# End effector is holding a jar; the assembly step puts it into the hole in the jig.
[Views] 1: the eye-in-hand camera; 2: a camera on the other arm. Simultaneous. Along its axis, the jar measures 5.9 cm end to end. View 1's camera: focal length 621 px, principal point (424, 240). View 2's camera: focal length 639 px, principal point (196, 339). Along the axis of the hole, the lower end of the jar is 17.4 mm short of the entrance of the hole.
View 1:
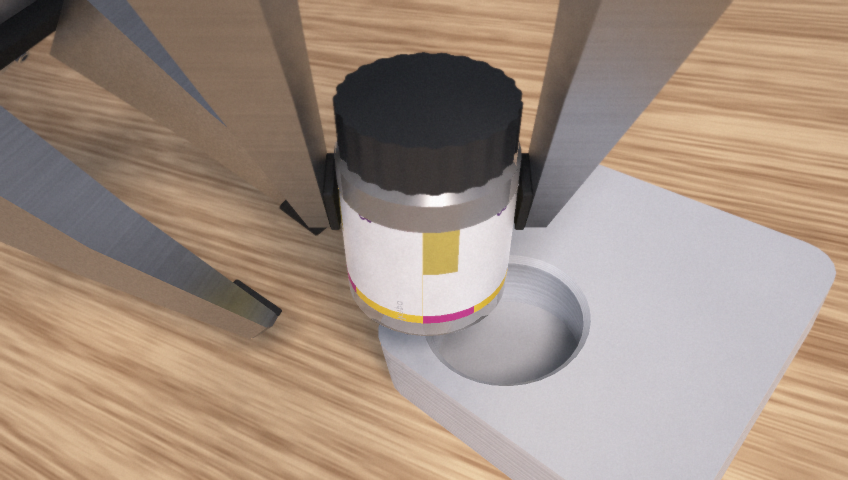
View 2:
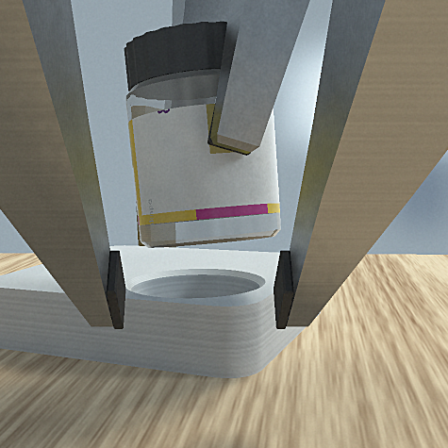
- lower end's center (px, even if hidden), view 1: (427, 279)
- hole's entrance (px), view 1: (505, 314)
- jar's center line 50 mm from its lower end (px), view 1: (427, 131)
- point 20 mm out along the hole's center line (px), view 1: (501, 269)
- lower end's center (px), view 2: (211, 241)
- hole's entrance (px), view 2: (195, 281)
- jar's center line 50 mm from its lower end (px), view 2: (196, 77)
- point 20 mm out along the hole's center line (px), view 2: (193, 225)
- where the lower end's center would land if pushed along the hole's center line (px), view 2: (211, 294)
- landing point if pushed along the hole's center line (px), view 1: (434, 317)
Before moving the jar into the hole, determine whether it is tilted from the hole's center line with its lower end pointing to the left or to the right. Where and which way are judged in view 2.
right
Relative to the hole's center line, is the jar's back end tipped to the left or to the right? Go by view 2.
left
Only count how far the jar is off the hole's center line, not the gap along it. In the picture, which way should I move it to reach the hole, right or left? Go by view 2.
left
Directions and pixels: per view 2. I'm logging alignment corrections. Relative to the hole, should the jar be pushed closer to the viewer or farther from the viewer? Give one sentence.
It should be pushed farther from the viewer.
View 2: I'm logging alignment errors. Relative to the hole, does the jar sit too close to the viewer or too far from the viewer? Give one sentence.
It sits too close to the viewer.
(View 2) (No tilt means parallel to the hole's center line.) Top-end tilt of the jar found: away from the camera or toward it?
The top end is tilted 7° away from the camera.
